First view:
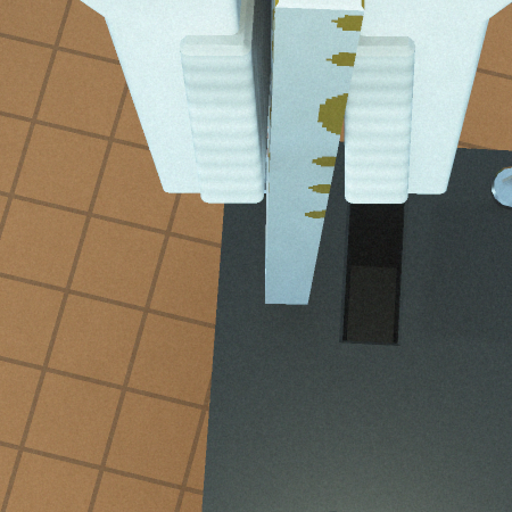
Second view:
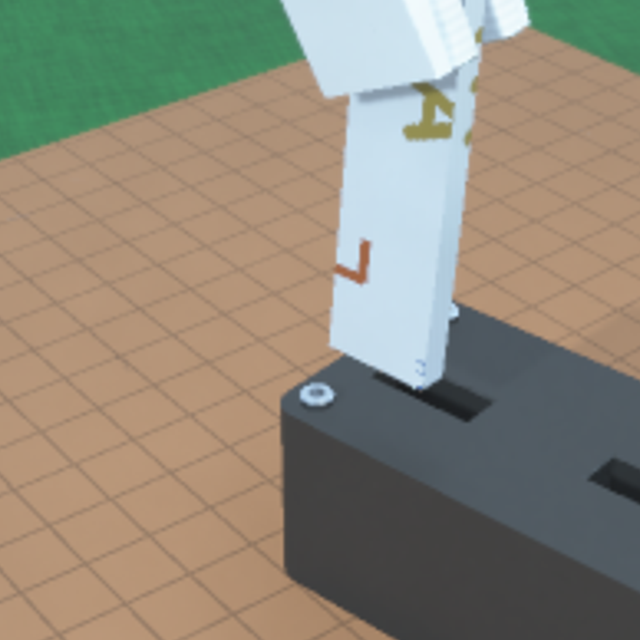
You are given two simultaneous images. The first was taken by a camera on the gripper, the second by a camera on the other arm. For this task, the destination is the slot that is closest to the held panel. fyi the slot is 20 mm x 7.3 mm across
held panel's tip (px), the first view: (287, 232)
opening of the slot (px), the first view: (374, 267)
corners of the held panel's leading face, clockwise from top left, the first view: (266, 161), (308, 162), (307, 304), (264, 303)
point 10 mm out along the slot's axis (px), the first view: (375, 244)
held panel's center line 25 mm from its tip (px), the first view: (292, 170)
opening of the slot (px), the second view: (431, 387)
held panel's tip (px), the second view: (384, 361)
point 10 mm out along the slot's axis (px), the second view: (433, 335)
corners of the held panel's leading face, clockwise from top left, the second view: (328, 346), (349, 333), (442, 377), (421, 391)
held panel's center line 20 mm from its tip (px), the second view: (396, 248)
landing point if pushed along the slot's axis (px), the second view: (384, 416)
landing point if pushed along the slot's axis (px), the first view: (291, 257)
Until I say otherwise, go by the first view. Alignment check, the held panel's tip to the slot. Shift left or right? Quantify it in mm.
11 mm right
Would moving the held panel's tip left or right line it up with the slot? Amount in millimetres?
11 mm right
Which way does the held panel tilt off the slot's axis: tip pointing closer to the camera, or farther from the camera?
farther
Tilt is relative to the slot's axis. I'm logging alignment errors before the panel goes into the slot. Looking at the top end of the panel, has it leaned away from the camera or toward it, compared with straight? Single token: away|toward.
toward
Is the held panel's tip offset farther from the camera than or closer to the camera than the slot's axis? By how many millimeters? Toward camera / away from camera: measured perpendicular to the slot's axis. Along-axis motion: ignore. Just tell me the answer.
2 mm farther
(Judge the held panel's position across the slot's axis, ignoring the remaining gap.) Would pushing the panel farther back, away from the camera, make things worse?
Yes
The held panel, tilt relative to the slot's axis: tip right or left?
left
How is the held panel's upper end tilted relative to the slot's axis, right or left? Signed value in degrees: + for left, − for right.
-4
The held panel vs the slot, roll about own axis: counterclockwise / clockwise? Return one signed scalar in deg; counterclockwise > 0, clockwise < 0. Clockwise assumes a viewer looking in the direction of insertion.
3
